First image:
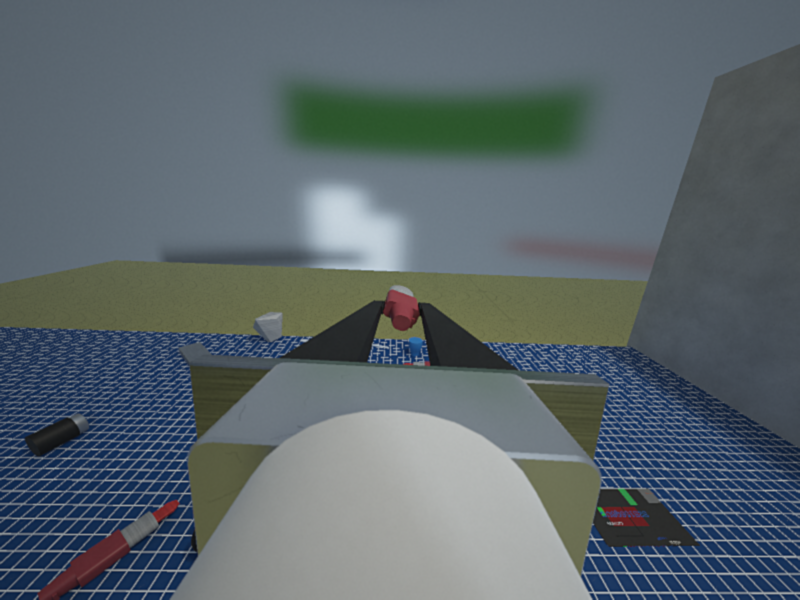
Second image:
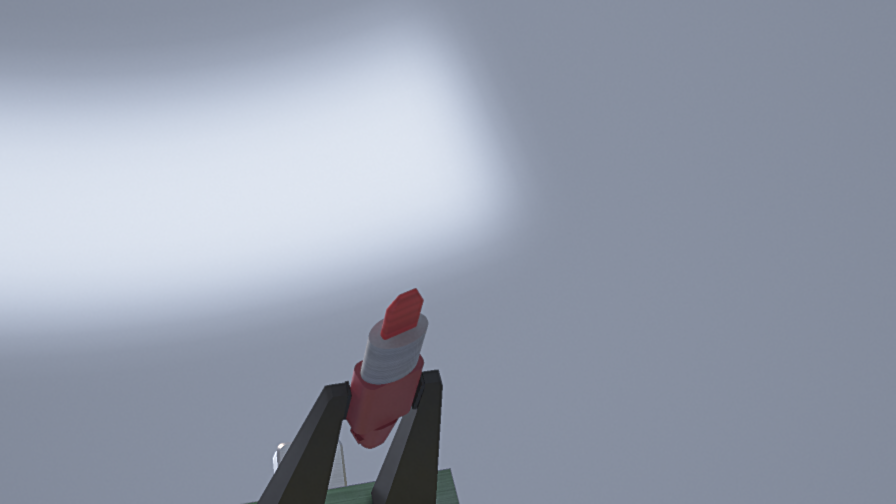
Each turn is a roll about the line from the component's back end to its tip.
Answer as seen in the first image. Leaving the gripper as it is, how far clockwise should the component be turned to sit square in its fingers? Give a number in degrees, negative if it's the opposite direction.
-18
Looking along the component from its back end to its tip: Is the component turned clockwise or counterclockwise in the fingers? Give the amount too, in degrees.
clockwise, 18°
